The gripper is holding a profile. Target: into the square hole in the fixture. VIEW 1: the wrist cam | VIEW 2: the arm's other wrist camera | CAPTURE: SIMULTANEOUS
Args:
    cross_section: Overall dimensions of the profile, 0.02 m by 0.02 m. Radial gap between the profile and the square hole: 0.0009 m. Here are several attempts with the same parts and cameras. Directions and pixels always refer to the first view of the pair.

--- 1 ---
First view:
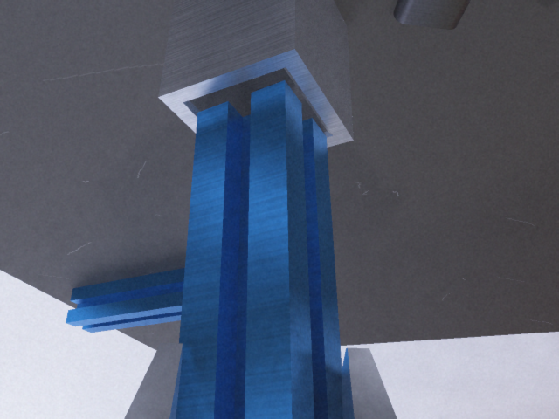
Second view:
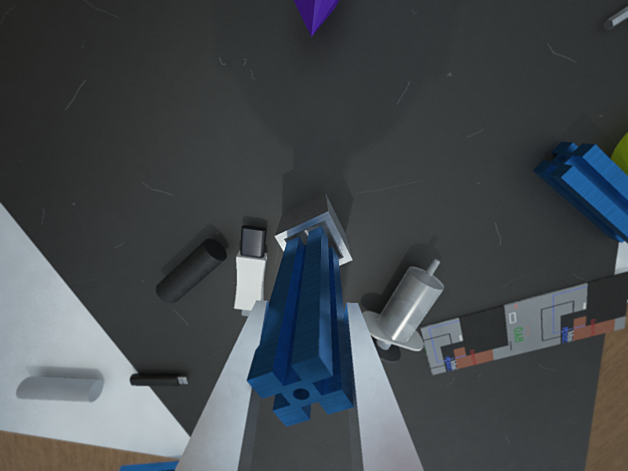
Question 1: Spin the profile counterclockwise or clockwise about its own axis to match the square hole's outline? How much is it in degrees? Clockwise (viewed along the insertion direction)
clockwise, 1°
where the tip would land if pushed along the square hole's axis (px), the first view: (264, 119)
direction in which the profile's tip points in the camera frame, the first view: [-0.01, -0.87, 0.50]

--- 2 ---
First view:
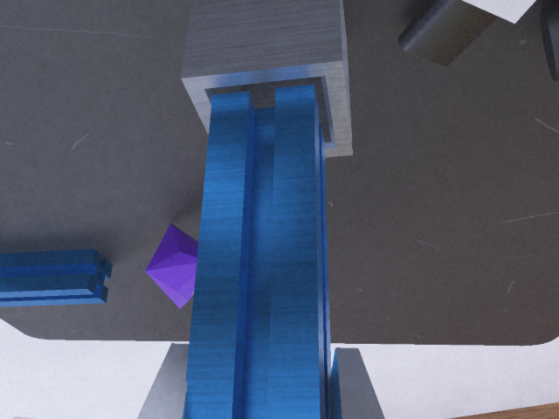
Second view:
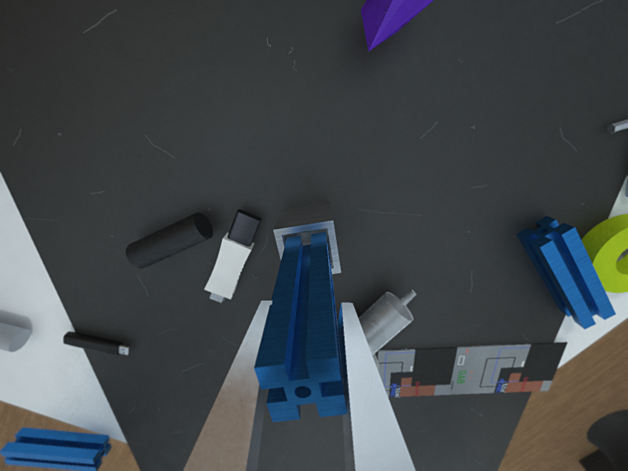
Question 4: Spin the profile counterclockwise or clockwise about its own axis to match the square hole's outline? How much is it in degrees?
0°
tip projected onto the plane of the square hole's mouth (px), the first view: (272, 120)
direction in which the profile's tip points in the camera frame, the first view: [0.02, -0.88, 0.47]

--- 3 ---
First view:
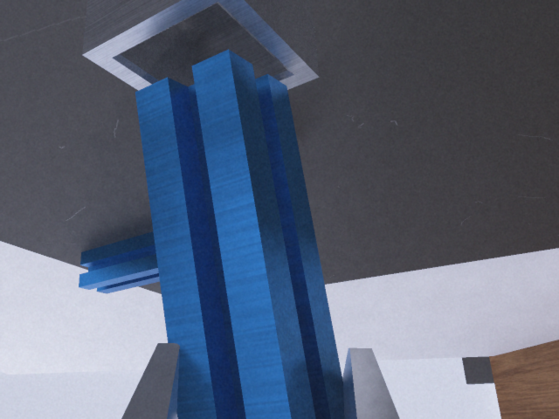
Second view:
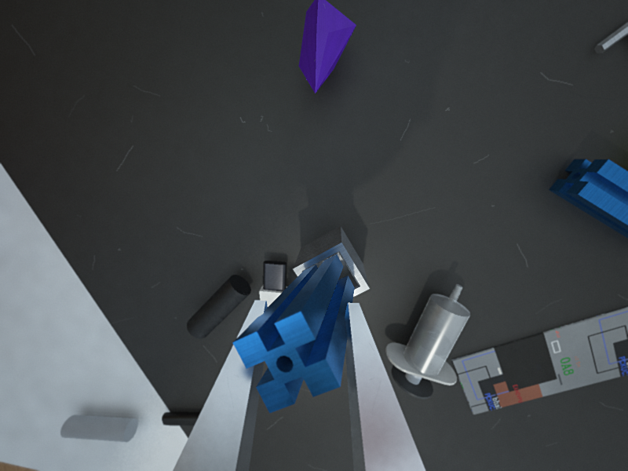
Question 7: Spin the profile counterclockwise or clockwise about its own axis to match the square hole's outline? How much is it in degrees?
counterclockwise, 2°
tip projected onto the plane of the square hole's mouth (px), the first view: (213, 71)
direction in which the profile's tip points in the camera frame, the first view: [-0.17, -0.96, 0.20]

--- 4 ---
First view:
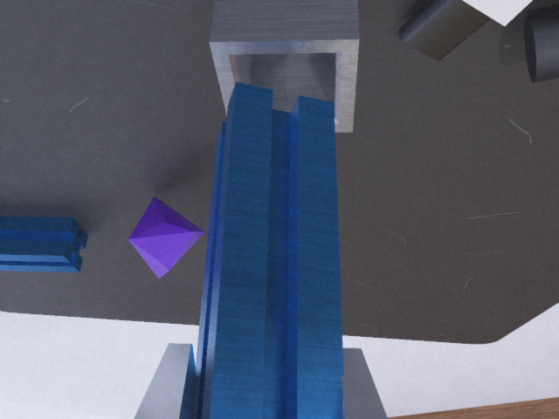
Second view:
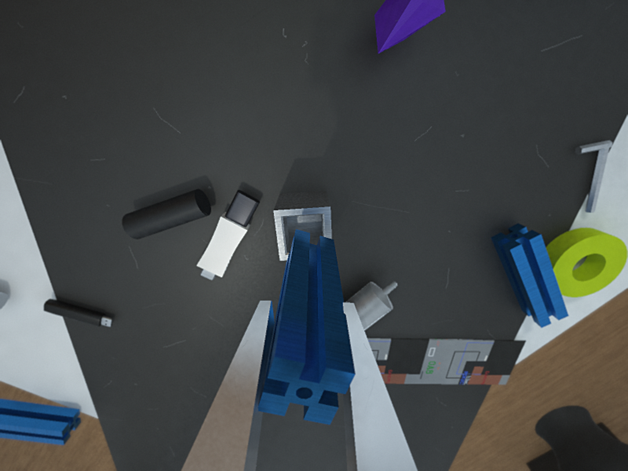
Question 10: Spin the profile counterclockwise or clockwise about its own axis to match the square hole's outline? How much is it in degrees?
counterclockwise, 20°
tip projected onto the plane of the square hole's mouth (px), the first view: (275, 78)
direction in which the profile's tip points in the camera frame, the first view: [0.02, -0.87, 0.49]

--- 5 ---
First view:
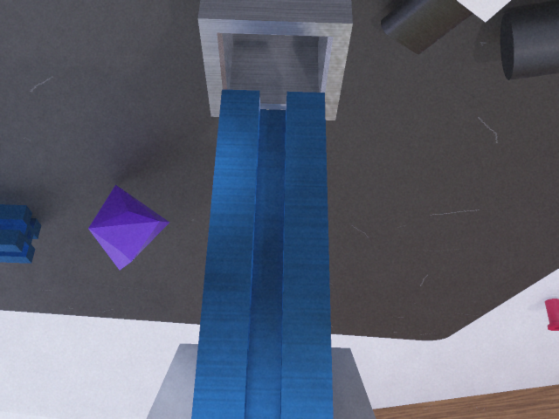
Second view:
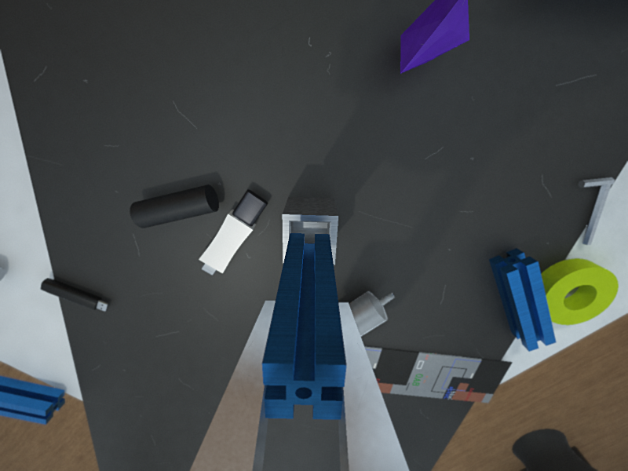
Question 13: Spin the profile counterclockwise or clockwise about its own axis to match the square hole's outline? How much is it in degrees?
0°
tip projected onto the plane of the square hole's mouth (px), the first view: (274, 75)
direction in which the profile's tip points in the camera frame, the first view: [0.02, -0.87, 0.49]

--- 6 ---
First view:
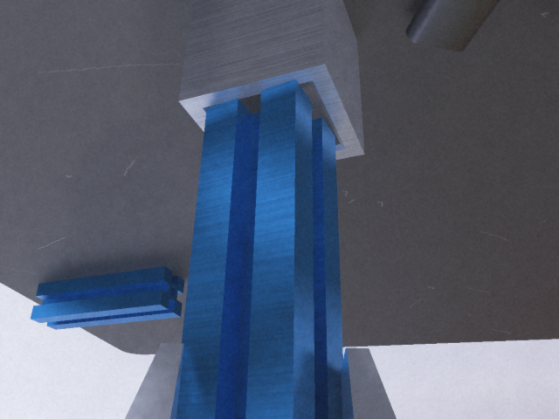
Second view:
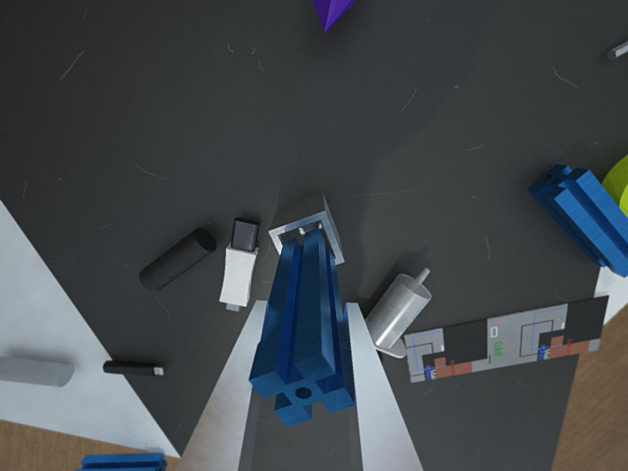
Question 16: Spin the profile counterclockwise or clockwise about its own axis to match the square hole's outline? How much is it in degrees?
clockwise, 6°
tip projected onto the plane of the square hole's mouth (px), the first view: (273, 122)
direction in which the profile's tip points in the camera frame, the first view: [0.02, -0.87, 0.49]
